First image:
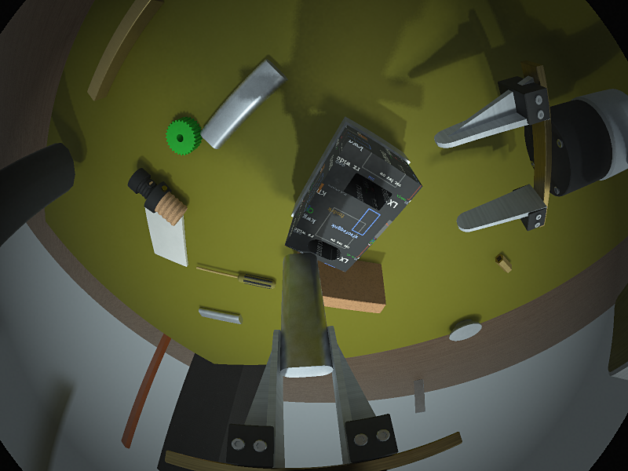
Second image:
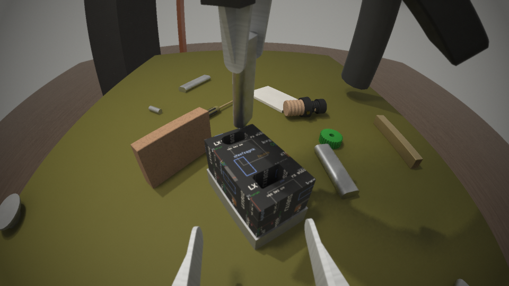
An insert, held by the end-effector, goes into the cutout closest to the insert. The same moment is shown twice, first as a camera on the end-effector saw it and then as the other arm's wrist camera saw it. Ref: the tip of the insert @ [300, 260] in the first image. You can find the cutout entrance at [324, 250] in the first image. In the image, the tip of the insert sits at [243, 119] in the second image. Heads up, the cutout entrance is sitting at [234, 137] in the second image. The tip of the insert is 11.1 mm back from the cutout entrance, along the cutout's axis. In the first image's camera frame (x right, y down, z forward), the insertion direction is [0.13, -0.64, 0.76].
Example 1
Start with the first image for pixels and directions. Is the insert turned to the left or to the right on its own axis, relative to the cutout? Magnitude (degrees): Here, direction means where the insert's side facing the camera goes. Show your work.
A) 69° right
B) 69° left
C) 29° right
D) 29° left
Across its leading end, its midline runs from [283, 261] to [316, 258]
Matched to the cutout, that would run from [284, 254] to [315, 265]
So it's rolled about 29° to the left
Answer: D
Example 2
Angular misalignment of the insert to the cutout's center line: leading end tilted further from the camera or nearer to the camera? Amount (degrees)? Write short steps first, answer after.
If it were straight, the insert would be seen about 47° from end-on
It's seen about 38° from end-on
Its rear end leans 47 - 38 = 9° nearer to the camera, so its leading end points further from the camera
Answer: further, 9°
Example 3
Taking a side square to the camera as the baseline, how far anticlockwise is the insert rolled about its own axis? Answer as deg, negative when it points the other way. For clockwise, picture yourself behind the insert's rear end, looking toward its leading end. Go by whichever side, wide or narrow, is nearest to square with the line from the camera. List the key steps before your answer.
Across its leading end, its midline runs from [283, 261] to [316, 258]
Square to the camera, that would run from [283, 260] to [316, 259]
So it's rolled about 2° anticlockwise
Answer: 2
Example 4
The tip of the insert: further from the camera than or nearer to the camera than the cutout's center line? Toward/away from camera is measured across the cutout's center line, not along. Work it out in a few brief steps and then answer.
The first image: leading end at [300, 260], cutout at [324, 250]
The second image: leading end at [243, 119], cutout at [234, 137]
Let g be the gap along the axis, d the offset away from the first image's camera, and s the offset to the right in the first image
s ≈ -16.6 mm
In the first image it looks 9.2 mm out along the axis: 0.69 g + 0.73 d + 0.05 s = 9.2
In the second image it looks 8.6 mm across the axis (right is positive): -0.75 d - 0.67 s = 8.6
Solving: g = 11.0 mm, d = 3.4 mm
Answer: further
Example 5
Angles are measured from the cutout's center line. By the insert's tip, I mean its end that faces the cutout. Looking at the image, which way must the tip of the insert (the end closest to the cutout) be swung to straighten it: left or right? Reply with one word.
right
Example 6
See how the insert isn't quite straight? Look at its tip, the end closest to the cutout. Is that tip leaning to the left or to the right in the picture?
Left
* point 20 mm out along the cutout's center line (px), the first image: [322, 269]
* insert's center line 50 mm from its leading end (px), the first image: [303, 313]
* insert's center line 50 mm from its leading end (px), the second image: [244, 76]
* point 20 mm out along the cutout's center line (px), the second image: [234, 120]
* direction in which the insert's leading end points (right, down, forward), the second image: [-0.05, 0.63, 0.78]
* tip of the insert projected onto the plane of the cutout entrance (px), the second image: [243, 128]
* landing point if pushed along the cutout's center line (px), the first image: [302, 249]
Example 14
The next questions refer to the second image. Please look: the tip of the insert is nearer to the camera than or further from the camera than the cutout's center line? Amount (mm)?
further, 14.8 mm
